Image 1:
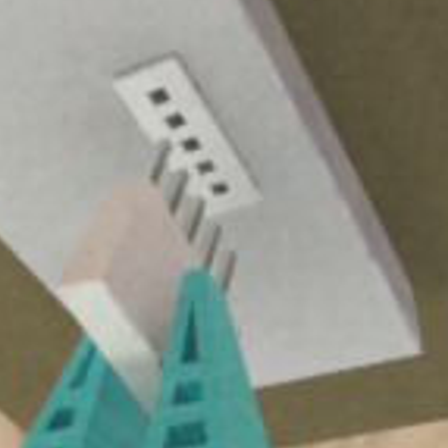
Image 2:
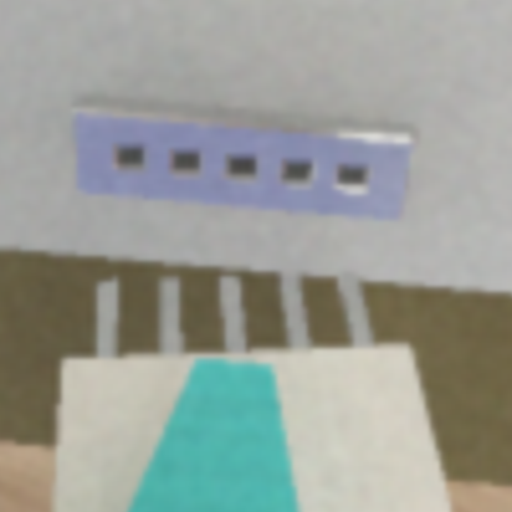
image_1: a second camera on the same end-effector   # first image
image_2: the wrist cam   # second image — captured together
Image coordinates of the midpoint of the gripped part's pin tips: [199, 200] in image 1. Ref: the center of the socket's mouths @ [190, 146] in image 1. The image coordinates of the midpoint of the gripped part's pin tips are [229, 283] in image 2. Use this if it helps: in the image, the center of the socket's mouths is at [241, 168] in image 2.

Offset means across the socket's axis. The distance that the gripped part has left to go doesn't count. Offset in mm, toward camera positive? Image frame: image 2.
-2.3 mm
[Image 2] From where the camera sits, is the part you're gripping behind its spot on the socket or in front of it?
Behind
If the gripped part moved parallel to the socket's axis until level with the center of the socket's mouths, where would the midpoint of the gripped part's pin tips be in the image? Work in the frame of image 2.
[241, 187]
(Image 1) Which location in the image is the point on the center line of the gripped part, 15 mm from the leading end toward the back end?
[170, 281]
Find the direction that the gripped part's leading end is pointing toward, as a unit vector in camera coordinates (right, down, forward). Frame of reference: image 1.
[0.22, -0.56, 0.80]
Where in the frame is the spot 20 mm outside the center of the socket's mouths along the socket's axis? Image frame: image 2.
[219, 339]
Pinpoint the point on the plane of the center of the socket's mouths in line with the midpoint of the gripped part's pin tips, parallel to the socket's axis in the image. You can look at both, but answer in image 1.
[204, 141]
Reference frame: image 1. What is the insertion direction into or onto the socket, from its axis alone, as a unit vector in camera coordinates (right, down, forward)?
[0.04, -0.64, 0.76]
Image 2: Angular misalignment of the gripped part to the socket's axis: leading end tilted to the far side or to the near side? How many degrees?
far side, 8 degrees
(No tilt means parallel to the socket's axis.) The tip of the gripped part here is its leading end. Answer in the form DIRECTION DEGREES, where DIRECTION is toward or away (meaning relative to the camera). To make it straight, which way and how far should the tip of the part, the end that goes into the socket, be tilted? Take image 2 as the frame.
toward 8
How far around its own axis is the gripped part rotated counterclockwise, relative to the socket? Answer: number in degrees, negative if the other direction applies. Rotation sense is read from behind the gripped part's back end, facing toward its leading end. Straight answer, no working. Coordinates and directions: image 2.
1
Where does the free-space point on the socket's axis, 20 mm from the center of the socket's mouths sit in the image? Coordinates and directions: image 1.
[180, 251]
